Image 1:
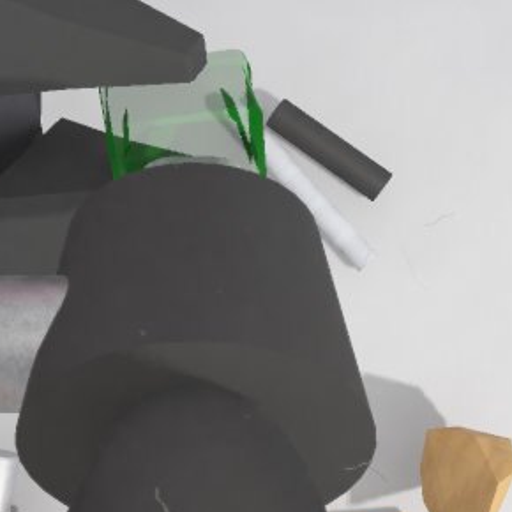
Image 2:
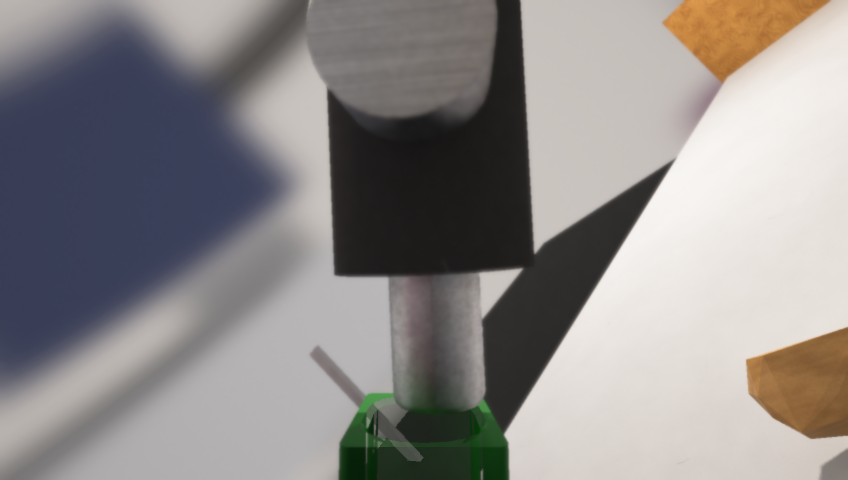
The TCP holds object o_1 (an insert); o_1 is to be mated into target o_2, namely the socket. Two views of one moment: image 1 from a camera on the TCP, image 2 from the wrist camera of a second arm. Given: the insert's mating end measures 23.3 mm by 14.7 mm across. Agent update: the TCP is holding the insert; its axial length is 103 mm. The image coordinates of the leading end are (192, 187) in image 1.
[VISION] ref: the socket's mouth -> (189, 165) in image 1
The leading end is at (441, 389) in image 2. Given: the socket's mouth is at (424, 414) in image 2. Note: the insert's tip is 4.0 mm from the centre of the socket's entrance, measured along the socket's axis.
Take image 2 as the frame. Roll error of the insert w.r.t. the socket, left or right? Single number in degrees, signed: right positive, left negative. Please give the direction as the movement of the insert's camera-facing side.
-6

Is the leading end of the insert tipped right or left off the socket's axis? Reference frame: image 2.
right

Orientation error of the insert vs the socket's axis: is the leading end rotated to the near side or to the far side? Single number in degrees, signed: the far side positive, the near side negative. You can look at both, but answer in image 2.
5

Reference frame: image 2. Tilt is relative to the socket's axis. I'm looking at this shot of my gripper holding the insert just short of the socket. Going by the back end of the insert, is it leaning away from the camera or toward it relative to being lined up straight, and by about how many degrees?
Toward the camera, 5°
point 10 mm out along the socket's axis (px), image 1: (194, 190)
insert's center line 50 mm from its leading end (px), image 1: (194, 359)
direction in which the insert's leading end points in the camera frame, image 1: [0.00, -0.42, 0.91]
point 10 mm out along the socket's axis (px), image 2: (424, 353)
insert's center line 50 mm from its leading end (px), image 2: (427, 98)
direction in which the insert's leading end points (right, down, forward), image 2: [0.05, 1.00, -0.03]
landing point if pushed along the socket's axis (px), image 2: (441, 414)
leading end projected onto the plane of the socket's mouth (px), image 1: (190, 177)
